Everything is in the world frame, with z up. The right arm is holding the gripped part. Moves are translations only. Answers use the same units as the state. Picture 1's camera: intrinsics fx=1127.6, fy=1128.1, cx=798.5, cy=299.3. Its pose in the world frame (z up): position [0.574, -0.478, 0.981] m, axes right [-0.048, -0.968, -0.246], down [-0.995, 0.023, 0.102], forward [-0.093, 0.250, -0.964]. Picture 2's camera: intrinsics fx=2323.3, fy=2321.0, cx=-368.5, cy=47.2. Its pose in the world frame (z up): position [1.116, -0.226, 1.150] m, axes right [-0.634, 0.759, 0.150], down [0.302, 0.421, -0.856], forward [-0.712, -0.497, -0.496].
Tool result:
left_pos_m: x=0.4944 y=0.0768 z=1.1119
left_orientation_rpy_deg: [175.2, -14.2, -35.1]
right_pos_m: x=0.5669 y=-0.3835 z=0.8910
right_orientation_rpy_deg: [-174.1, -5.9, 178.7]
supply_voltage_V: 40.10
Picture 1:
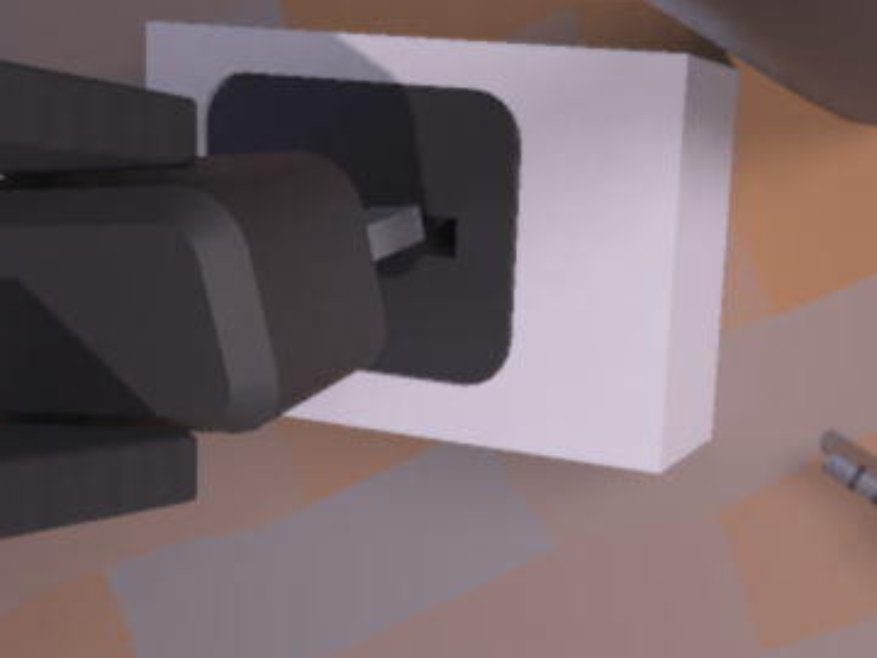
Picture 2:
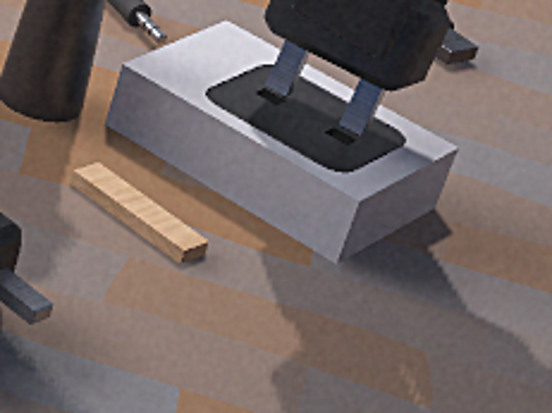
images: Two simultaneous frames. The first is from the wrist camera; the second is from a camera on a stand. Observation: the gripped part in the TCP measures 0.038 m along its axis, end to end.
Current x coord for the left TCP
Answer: 0.4944

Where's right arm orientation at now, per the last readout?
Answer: [-174.1, -5.9, 178.7]

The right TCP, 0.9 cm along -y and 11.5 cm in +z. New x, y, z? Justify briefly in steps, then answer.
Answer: Now at x=0.5669 y=-0.3835 z=0.8910
Move by x=0.0000 y=-0.0090 z=0.1150
x: 0.5669 + 0.0000 = 0.5669
y: -0.3835 - 0.0090 = -0.3925
z: 0.8910 + 0.1150 = 1.0060
=> x=0.5669 y=-0.3925 z=1.0060

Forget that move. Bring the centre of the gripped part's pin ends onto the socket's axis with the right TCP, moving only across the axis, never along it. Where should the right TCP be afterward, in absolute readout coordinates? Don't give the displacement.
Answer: x=0.5662 y=-0.3854 z=0.8910
